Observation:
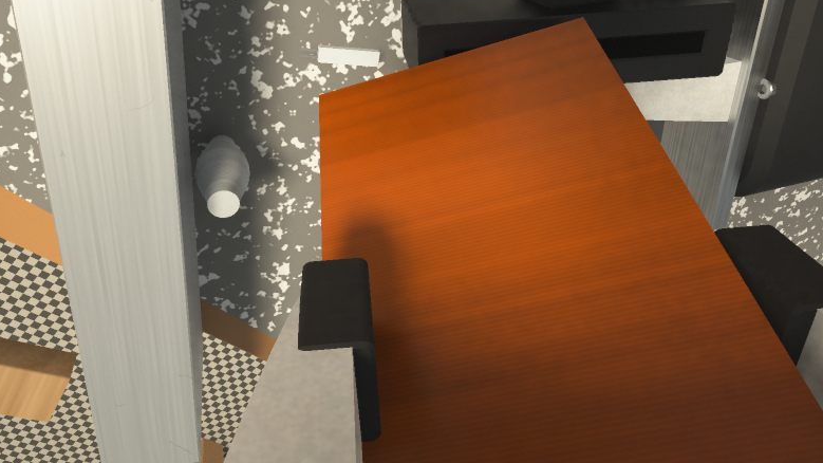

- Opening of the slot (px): [575, 52]
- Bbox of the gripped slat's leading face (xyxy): [318, 16, 583, 108]
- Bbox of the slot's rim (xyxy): [445, 31, 706, 72]
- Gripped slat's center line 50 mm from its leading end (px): [506, 277]
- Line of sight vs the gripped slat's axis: 39°
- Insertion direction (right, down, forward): [-0.05, -0.44, 0.90]
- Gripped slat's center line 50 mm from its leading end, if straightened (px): [518, 183]
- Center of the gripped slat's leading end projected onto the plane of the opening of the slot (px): [444, 60]
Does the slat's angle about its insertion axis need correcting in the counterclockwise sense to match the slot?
No.
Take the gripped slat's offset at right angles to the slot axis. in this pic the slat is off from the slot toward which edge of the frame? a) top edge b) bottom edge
b
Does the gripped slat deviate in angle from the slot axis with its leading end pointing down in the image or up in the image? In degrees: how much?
Up, 20°
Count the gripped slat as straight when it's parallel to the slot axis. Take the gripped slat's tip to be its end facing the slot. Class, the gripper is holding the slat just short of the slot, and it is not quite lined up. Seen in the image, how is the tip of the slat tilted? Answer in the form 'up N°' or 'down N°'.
up 20°
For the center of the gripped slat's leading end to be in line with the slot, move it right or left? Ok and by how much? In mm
Right, 27.3 mm
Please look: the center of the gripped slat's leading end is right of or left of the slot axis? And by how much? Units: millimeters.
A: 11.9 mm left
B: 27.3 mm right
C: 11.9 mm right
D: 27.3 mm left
D
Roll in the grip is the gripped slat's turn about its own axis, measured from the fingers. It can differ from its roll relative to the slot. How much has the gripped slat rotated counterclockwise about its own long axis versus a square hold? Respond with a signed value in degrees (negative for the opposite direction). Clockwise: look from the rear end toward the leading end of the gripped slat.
+15
